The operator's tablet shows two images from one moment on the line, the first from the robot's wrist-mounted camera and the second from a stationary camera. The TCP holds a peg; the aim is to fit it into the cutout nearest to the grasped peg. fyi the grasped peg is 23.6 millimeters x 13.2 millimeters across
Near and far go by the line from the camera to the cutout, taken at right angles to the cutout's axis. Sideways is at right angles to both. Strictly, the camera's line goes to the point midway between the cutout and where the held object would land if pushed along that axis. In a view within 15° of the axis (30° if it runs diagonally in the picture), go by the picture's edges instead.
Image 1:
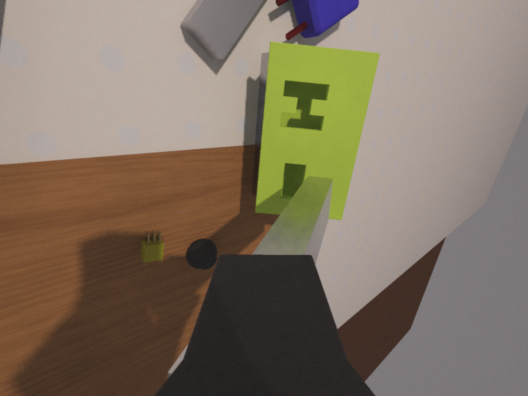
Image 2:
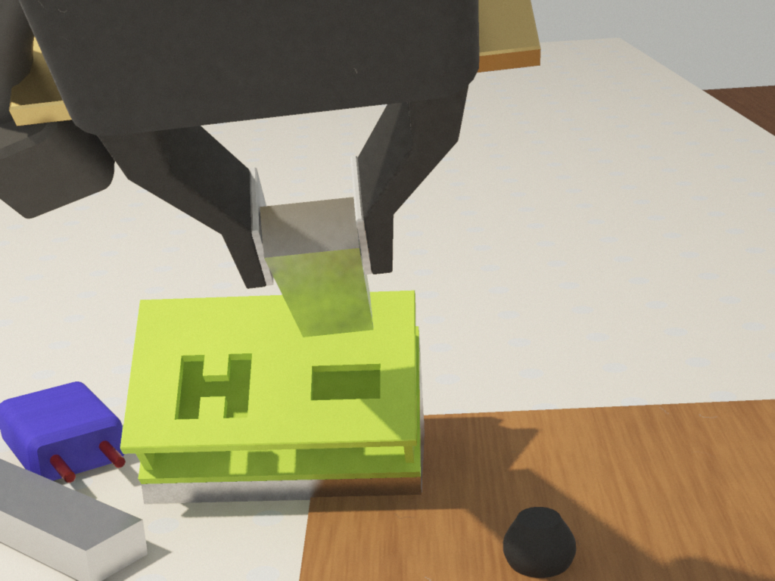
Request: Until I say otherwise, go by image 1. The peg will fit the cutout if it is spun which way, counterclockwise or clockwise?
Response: clockwise
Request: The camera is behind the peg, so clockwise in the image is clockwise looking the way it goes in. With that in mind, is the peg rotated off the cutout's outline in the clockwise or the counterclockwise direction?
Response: It's rotated off in the counterclockwise direction.
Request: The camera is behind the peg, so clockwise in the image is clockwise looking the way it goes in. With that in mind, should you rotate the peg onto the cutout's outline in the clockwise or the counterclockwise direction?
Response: Rotate it in the clockwise direction.
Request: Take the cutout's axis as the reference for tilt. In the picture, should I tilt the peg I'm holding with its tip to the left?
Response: Yes
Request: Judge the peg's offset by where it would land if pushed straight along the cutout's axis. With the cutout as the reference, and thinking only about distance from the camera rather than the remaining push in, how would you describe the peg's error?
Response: Further from the camera than the target
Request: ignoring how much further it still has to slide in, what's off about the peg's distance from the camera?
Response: it's too far
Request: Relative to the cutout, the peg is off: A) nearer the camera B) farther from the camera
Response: B
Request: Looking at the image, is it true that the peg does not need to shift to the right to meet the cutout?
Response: Yes
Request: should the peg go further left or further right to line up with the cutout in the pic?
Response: further left
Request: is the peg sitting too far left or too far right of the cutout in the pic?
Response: too far right
